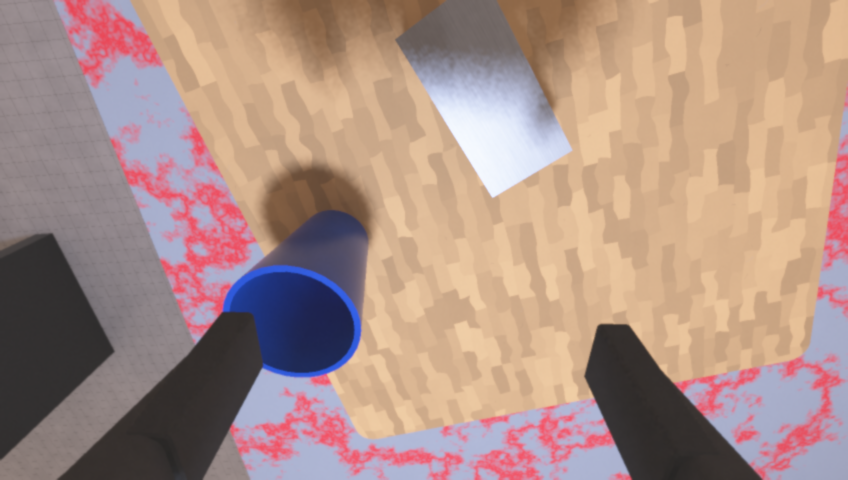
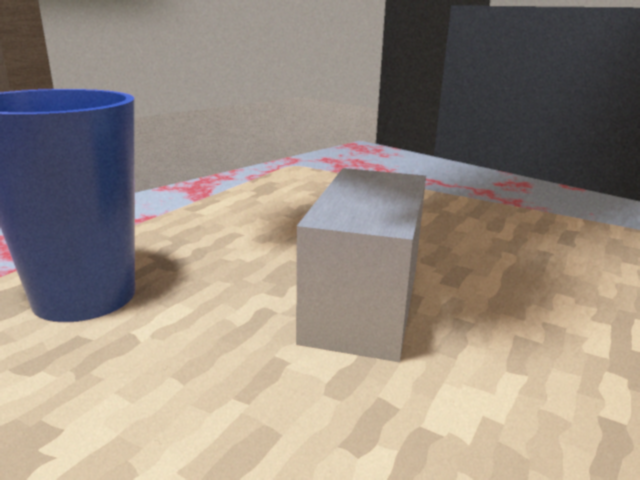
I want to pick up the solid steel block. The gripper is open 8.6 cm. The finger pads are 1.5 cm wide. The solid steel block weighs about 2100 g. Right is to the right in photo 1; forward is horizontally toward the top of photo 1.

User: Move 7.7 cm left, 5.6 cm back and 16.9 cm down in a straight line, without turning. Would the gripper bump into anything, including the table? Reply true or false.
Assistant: true
